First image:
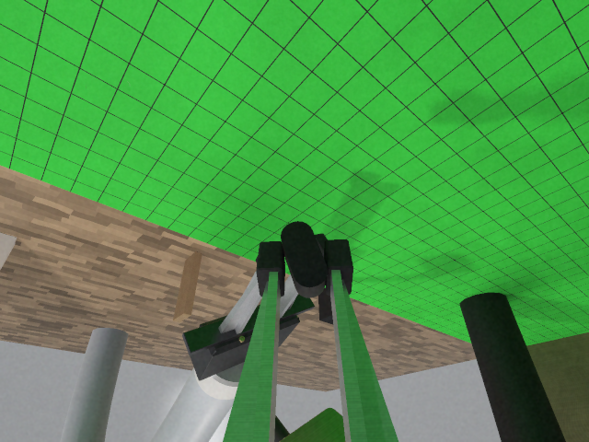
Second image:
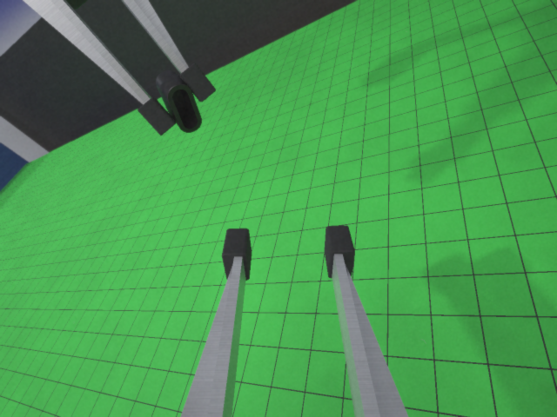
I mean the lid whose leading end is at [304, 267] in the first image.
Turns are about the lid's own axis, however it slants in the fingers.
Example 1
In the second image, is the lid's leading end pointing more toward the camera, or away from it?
toward
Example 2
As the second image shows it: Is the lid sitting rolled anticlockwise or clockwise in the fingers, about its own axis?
clockwise
